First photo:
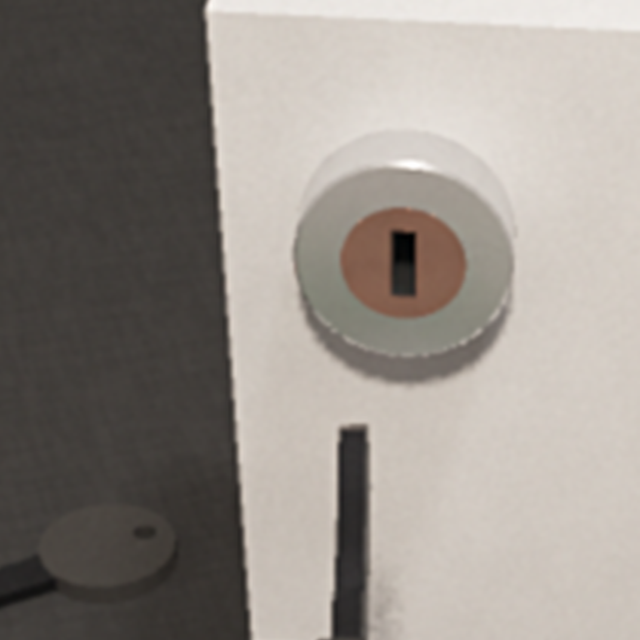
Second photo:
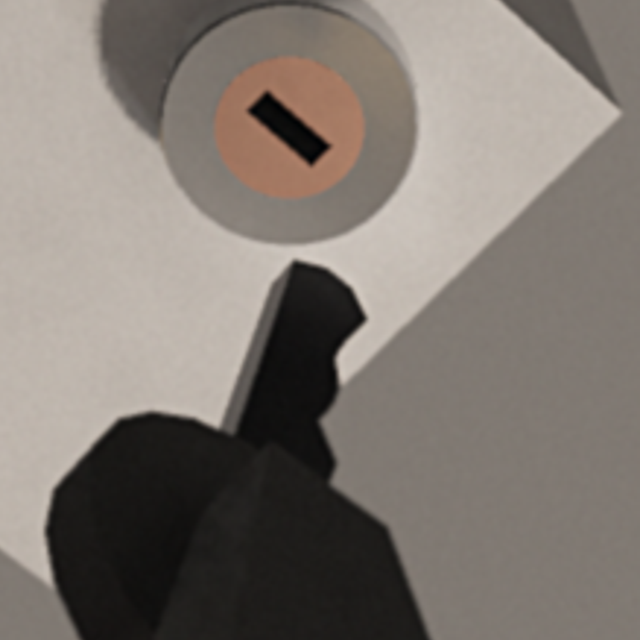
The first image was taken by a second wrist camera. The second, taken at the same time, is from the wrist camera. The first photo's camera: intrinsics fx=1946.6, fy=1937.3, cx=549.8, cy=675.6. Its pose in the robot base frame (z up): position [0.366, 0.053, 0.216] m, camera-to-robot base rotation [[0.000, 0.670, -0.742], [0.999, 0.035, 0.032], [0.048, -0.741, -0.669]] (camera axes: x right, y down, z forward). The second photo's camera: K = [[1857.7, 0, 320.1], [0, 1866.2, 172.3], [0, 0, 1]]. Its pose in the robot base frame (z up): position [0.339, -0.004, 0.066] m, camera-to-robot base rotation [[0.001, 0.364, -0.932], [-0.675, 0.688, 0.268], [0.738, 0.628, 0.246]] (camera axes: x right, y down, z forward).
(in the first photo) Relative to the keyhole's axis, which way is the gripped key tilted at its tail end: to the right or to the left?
Right
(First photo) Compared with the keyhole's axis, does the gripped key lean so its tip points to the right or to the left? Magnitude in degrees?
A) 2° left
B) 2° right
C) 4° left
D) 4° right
C
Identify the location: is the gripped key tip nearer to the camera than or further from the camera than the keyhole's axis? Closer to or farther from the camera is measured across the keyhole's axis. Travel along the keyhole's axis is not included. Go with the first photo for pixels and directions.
Nearer
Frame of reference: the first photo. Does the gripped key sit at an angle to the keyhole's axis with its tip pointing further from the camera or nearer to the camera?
Nearer
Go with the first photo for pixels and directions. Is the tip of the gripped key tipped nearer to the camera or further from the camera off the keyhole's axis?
Nearer
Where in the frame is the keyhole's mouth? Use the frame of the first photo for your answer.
[403, 264]
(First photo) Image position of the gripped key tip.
[355, 433]
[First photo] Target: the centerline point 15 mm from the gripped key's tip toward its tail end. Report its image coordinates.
[352, 542]
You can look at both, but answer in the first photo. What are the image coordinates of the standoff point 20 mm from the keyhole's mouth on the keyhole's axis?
[392, 362]
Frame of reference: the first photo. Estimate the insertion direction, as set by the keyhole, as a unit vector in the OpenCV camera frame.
[0.00, -0.67, 0.74]
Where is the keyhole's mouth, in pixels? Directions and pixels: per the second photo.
[289, 128]
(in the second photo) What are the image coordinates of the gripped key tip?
[328, 289]
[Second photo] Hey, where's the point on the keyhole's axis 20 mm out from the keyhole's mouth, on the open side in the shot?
[285, 210]
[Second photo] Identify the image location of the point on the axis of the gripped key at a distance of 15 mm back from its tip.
[304, 375]
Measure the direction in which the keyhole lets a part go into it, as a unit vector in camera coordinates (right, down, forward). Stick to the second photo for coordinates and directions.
[0.00, -0.36, 0.93]
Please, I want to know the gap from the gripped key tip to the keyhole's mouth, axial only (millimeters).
36.4
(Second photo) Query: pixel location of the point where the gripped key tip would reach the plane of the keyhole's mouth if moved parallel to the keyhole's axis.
[326, 125]
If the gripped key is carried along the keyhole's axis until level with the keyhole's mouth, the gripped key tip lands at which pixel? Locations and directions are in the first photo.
[379, 244]
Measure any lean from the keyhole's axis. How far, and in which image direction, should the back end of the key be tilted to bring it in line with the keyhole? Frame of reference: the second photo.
7° to the right
